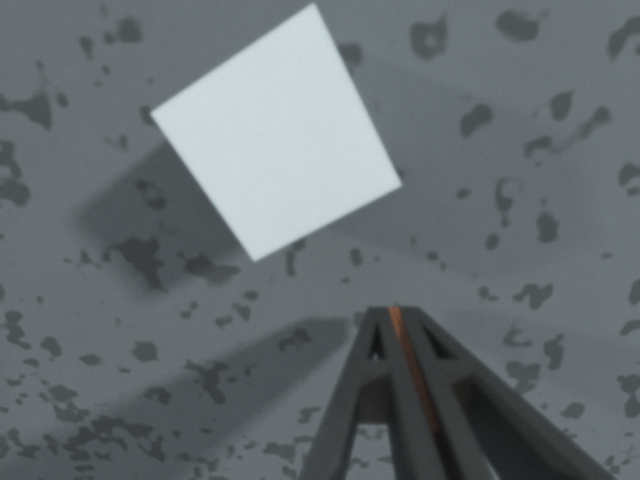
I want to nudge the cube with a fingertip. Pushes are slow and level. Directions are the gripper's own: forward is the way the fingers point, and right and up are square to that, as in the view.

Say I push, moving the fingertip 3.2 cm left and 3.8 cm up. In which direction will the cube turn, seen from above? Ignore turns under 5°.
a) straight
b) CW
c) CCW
b
